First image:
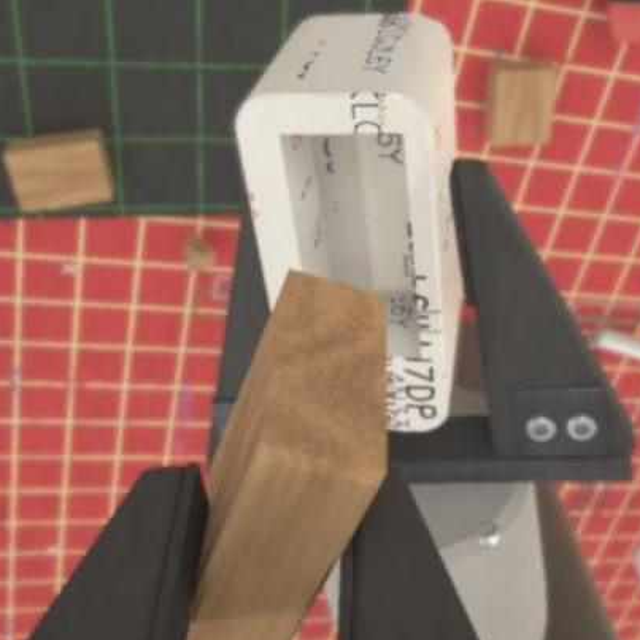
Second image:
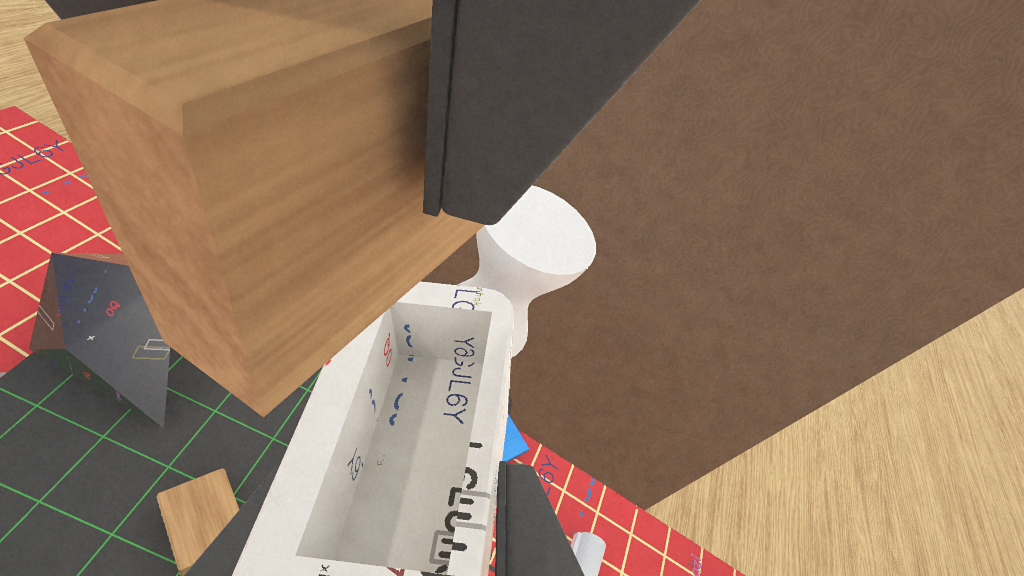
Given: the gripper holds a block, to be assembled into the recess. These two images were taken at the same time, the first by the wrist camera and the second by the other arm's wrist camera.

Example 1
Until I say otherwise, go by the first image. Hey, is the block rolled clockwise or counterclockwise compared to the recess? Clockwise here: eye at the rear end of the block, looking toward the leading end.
clockwise

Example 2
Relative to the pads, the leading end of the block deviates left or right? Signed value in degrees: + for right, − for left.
0

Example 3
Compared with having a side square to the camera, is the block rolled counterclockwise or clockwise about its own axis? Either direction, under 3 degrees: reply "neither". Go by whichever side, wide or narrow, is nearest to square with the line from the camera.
clockwise

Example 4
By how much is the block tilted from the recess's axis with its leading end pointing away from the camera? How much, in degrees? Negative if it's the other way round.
+3

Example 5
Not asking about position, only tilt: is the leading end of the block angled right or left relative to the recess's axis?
left

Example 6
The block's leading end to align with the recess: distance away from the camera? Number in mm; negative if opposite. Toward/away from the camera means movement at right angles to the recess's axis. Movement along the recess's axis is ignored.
-1.7

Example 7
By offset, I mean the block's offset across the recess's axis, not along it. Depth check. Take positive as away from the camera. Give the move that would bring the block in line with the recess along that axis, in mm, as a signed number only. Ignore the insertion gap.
-1.7

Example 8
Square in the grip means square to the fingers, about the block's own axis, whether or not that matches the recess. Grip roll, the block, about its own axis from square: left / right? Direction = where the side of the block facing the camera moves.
right
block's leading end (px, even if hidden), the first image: [293, 382]
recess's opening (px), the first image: [355, 254]
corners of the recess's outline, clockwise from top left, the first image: [278, 133], [403, 133], [421, 358], [315, 354]
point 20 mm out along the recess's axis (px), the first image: [330, 332]
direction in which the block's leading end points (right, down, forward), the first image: [-0.02, -0.53, 0.85]
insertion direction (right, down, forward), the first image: [0.14, -0.52, 0.84]
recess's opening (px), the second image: [412, 410]
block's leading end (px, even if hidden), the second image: [360, 273]
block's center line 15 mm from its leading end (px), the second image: [358, 163]
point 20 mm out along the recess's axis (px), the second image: [397, 327]
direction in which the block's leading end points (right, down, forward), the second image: [-0.19, 0.67, 0.71]
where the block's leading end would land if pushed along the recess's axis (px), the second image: [391, 412]
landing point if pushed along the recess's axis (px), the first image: [337, 256]
